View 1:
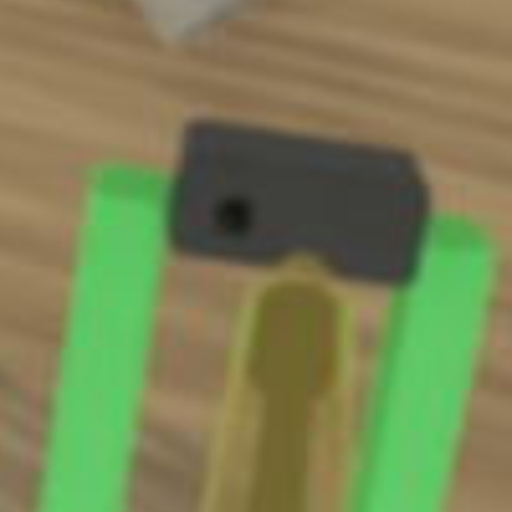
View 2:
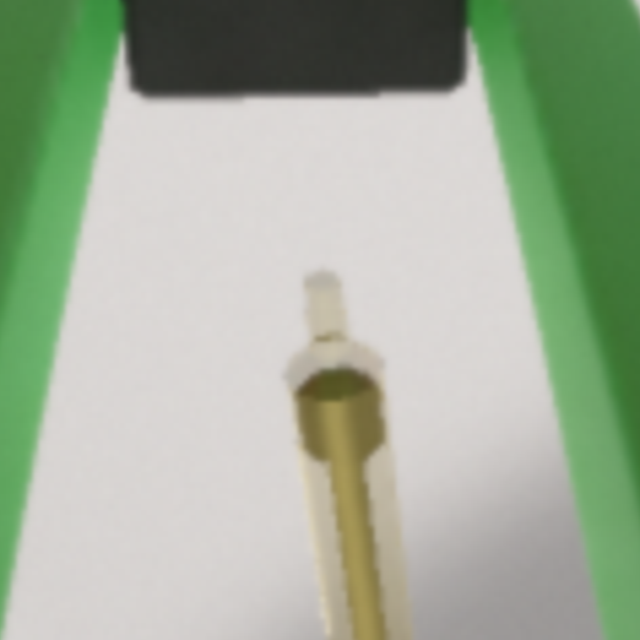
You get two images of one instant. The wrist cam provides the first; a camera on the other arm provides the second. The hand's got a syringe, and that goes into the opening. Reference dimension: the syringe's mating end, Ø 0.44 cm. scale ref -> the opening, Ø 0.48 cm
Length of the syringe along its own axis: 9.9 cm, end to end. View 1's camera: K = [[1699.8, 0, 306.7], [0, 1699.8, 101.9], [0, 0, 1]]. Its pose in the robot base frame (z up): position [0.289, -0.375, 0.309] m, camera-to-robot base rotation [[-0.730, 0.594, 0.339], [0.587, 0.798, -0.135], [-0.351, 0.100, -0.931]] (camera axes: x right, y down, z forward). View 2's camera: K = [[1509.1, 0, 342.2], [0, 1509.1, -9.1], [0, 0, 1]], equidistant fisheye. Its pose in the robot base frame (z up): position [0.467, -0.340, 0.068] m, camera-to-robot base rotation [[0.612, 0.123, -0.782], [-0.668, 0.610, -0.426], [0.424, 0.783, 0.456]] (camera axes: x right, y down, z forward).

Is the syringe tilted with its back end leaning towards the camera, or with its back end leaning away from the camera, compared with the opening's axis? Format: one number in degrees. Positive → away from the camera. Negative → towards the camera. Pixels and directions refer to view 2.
-1
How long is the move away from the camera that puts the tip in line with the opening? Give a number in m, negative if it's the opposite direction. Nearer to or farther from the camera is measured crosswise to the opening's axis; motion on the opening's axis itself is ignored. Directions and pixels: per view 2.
-0.0036
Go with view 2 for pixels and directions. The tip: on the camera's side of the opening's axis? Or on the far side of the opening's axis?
far side
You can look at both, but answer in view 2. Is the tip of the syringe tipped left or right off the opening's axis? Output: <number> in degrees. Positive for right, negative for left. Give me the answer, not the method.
-5
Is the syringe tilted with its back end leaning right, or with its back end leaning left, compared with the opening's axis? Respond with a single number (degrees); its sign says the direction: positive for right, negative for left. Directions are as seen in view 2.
5
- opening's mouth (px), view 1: (234, 217)
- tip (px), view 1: (303, 270)
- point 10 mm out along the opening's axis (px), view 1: (236, 245)
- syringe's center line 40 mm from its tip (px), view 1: (282, 457)
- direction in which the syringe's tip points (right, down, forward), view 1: [0.04, -0.25, 0.97]
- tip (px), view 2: (322, 279)
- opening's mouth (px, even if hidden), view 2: (383, 69)
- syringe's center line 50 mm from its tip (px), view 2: (367, 617)
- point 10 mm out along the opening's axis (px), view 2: (382, 165)
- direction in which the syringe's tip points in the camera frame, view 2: [-0.10, -0.91, -0.41]
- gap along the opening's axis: 0.0257 m
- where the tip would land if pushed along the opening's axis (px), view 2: (318, 49)
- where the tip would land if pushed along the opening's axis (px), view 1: (290, 192)
